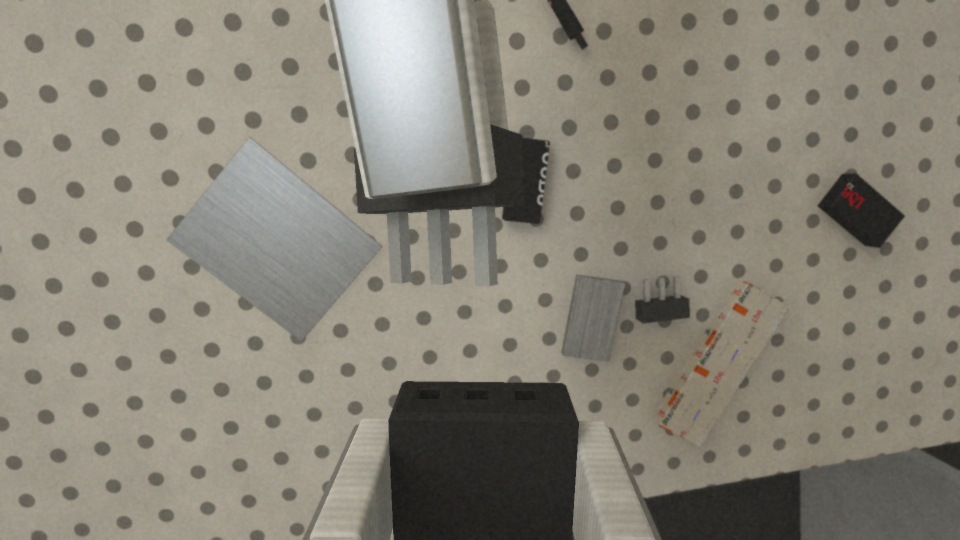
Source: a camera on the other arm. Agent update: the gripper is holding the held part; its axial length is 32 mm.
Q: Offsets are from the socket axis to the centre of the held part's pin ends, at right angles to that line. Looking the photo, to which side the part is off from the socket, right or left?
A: Left
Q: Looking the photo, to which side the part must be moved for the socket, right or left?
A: Right
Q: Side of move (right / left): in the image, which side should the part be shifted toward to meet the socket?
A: Right
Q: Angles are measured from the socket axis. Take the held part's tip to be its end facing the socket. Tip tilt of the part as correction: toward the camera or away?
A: As correction, the tip should be tilted 8° away from the camera.
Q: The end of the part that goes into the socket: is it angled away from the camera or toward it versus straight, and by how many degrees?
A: Toward the camera, 8°
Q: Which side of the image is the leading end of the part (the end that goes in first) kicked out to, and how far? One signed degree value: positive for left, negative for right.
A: -2°
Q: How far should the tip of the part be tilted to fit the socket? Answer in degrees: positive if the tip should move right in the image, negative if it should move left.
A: -2°
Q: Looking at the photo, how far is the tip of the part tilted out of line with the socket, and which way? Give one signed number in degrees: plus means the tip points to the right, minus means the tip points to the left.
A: 2°
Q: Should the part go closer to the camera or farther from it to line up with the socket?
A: Farther
